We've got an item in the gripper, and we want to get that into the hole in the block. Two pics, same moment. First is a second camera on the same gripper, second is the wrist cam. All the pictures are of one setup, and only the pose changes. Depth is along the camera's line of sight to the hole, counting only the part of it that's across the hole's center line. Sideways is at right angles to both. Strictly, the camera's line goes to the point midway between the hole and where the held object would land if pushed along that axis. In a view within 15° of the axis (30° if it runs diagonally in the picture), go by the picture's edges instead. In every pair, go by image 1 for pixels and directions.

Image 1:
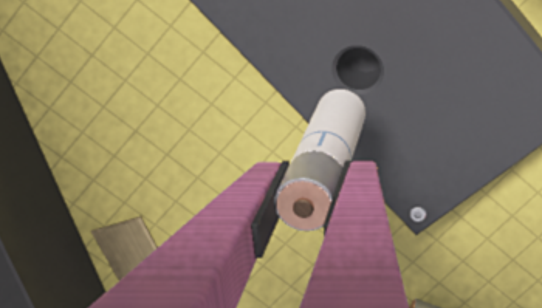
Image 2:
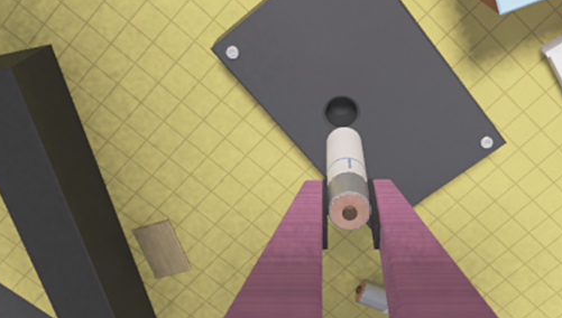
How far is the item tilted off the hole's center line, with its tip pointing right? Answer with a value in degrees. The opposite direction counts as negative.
0
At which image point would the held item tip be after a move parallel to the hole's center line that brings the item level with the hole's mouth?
(357, 70)
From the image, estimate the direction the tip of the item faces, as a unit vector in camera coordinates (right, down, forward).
[0.00, -0.40, 0.92]

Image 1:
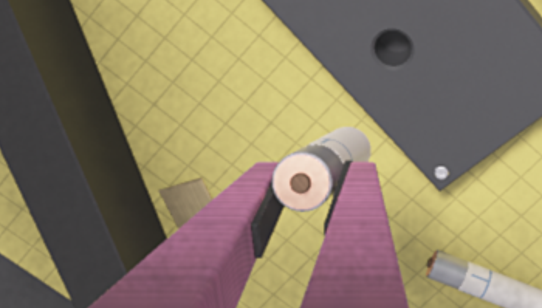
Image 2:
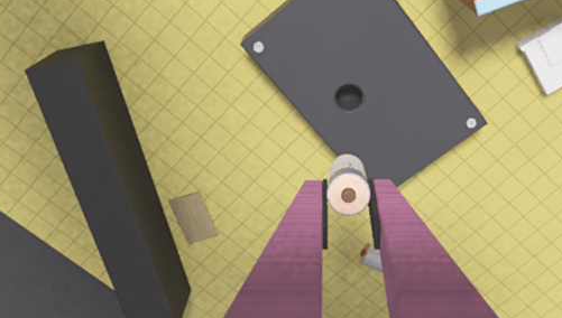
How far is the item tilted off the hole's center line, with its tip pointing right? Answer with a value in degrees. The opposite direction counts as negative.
7
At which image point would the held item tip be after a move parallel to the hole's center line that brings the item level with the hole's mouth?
(381, 52)
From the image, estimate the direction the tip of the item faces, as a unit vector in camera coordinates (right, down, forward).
[0.03, -0.11, 0.99]
